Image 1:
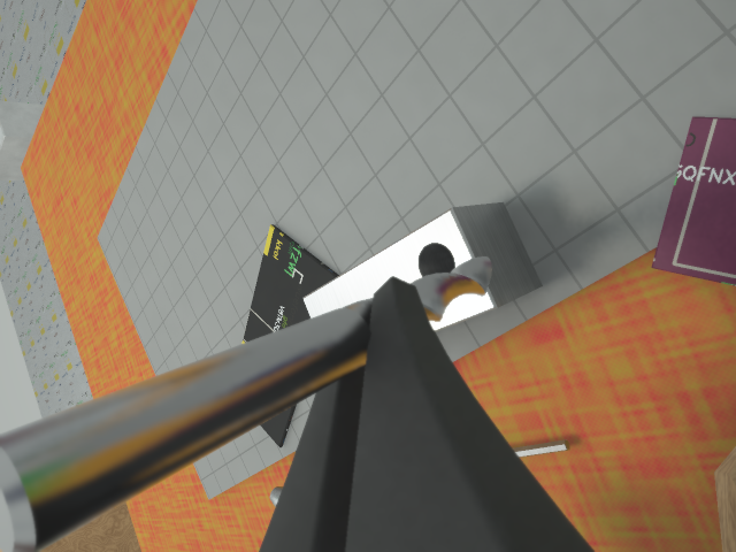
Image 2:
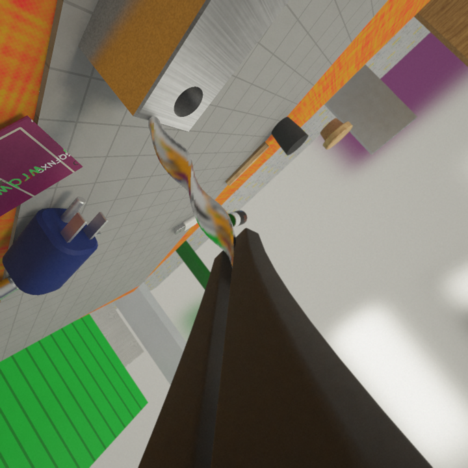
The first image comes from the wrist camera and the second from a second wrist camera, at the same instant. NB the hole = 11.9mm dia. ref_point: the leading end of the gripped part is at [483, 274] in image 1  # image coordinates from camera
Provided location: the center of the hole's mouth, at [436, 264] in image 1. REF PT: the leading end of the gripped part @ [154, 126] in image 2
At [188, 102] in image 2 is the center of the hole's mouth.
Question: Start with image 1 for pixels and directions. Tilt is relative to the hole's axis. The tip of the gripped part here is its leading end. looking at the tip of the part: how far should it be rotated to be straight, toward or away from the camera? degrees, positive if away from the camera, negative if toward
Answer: -6°

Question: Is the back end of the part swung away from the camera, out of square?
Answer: No

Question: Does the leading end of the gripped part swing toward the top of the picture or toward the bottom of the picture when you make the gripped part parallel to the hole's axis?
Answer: down

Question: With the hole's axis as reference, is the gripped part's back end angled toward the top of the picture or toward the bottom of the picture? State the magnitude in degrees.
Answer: down, 2°

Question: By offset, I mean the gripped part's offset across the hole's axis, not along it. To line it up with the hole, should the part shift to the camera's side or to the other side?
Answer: the other side

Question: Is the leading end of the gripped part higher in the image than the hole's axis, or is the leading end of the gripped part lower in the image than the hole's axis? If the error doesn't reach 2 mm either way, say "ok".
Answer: lower

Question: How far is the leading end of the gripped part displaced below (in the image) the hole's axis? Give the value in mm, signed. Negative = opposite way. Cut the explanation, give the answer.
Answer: 6.0
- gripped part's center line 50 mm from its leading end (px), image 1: [370, 327]
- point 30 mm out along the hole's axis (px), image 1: [362, 284]
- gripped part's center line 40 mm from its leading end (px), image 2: [218, 228]
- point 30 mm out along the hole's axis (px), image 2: [244, 168]
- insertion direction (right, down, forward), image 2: [-0.62, -0.77, 0.13]
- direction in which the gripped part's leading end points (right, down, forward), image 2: [-0.53, -0.84, 0.14]
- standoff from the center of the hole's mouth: 0.4 mm
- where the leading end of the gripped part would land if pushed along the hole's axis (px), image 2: [154, 125]
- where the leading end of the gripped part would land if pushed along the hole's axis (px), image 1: [483, 274]
